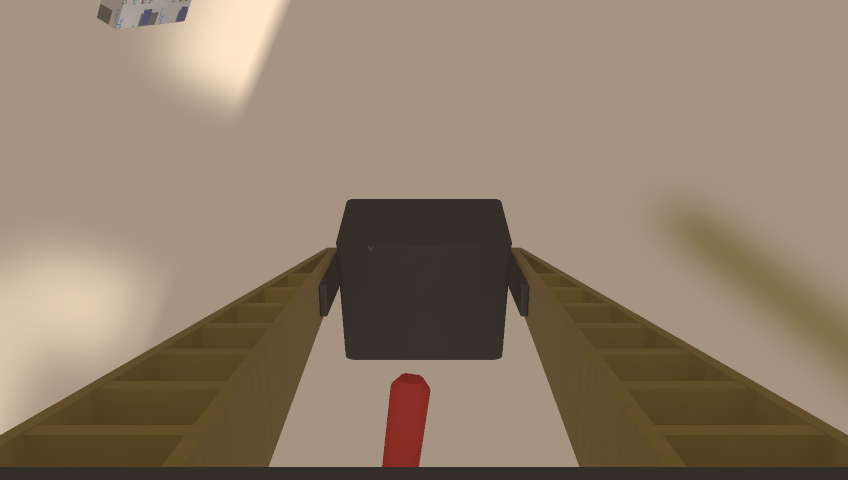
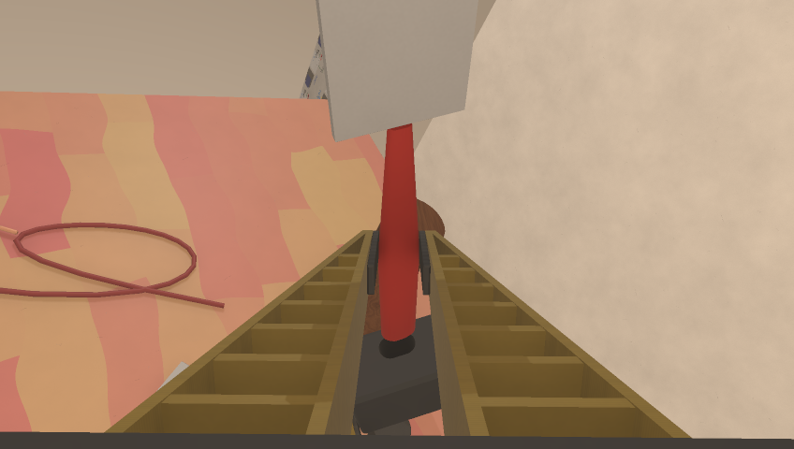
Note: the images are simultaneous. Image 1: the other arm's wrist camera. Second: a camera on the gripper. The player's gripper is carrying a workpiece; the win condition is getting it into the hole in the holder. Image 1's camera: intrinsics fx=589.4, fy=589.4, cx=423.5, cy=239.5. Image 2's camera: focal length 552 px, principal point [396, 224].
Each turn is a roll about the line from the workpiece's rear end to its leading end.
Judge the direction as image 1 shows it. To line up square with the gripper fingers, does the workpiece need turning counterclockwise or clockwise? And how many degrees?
21° counterclockwise
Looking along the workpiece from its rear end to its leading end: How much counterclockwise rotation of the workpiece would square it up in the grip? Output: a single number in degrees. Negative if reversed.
-21
